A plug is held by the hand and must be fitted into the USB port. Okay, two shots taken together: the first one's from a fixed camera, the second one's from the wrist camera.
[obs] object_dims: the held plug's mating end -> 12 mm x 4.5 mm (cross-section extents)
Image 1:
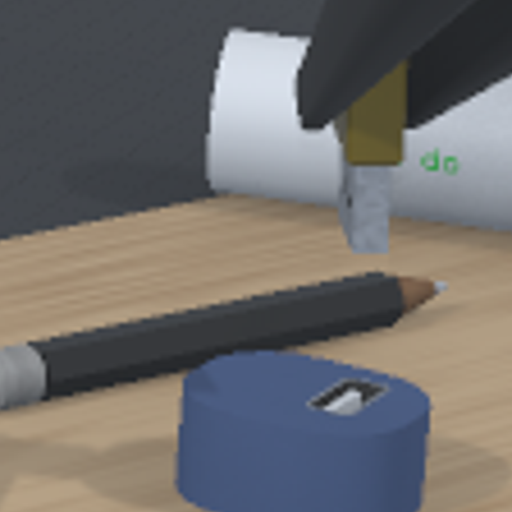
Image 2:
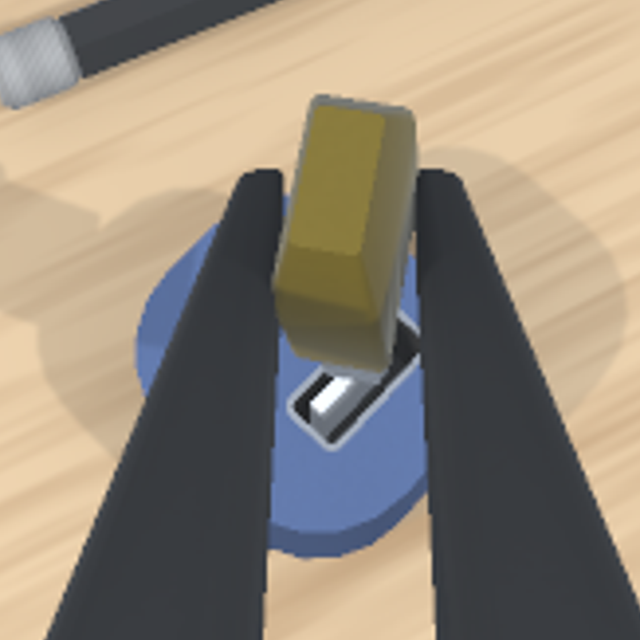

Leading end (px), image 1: (362, 235)
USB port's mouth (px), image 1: (348, 396)
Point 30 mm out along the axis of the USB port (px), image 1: (369, 163)
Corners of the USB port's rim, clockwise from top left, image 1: (308, 405), (349, 379), (387, 388), (346, 414)
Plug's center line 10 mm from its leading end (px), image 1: (366, 159)
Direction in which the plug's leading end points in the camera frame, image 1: [-0.02, 0.96, 0.27]
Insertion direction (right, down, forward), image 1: [-0.07, 0.98, 0.18]
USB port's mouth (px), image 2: (359, 375)
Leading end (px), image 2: (366, 305)
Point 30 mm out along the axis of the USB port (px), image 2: (369, 267)
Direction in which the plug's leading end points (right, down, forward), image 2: [0.06, 0.42, 0.90]
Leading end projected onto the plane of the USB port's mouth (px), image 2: (359, 374)
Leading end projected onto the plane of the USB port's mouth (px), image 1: (348, 396)

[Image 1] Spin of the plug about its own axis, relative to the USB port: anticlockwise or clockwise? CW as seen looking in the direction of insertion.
Anticlockwise

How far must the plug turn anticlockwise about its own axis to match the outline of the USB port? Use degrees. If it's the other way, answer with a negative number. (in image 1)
-32

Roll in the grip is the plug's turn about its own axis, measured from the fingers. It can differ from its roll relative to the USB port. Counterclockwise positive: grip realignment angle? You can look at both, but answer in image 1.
+11°

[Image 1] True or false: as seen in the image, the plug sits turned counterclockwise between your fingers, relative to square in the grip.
False

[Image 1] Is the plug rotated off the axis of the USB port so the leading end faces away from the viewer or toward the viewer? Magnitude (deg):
Away, 6 degrees
